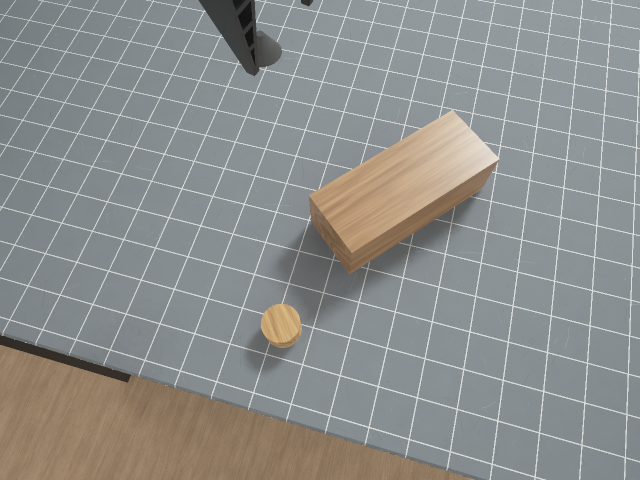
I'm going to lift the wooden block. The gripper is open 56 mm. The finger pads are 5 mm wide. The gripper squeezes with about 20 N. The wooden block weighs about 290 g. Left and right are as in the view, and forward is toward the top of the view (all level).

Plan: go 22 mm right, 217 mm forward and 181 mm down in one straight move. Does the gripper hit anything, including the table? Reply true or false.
false
